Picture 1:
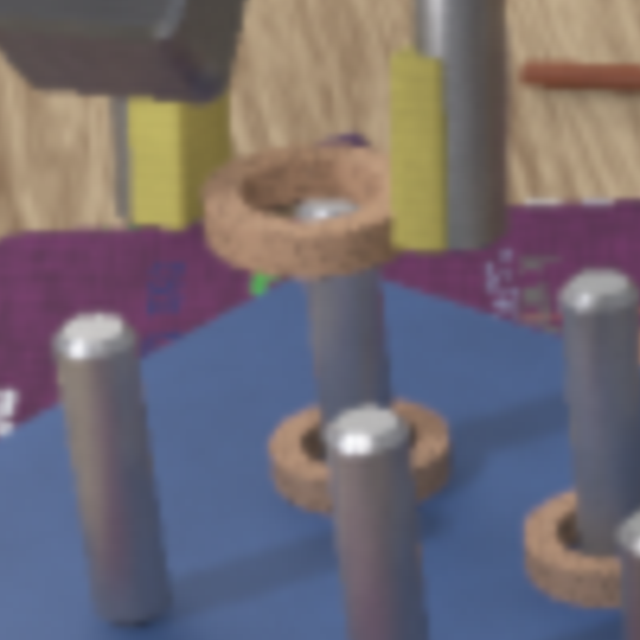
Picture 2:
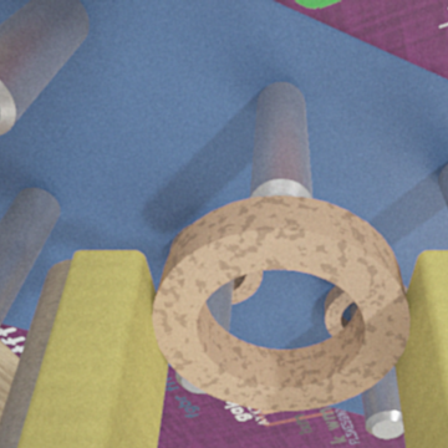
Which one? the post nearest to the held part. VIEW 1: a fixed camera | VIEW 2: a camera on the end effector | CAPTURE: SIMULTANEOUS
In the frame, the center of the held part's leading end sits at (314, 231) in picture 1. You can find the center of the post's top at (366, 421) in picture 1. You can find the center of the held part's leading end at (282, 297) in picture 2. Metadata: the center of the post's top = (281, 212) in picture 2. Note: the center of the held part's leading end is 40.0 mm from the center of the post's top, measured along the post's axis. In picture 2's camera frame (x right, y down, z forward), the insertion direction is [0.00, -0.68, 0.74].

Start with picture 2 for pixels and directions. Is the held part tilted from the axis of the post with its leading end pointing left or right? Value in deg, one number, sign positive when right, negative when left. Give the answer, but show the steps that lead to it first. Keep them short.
Leading end at (282, 297)
10 mm back along its center line: (280, 350)
If it were straight, that would be at (282, 350)
The difference has a component of 1.9 px left
At about 8.03 px/mm, that's 1.9 / 8.03 = 0.2 mm
Its rear end leans asin(0.2 / 10) = 1° that way, so its leading end points right
So: 1
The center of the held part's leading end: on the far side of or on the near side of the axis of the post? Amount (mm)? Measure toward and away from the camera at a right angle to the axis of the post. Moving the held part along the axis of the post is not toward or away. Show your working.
Picture 2: leading end at (282, 297), post at (281, 212)
Picture 1: leading end at (314, 231), post at (366, 421)
Let g be the gap along the axis, d the offset away from picture 2's camera, and s the offset to the right in picture 2
s ≈ 0.1 mm
In picture 2 it looks 11.5 mm out along the axis: 0.55 g + 0.84 d = 11.5
In picture 1 it looks 29.9 mm out along the axis: 0.88 g + 0.44 d + 0.17 s = 29.9
Solving: g = 40.3 mm, d = -12.7 mm
So: Near side, 12.7 mm
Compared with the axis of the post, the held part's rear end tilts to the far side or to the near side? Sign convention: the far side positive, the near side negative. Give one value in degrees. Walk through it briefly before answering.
If it were straight, the held part would be seen about 42° from end-on
It's seen about 42° from end-on
Its rear end leans 42 - 42 = 0°
So: 0
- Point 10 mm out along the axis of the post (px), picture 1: (360, 366)
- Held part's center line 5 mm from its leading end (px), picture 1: (312, 201)
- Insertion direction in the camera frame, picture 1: [-0.02, 0.85, 0.53]
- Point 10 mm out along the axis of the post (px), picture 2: (281, 241)
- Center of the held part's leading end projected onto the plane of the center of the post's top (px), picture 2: (281, 157)
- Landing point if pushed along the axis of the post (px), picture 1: (339, 458)
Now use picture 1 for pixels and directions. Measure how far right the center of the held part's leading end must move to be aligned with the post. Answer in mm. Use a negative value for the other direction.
4.8
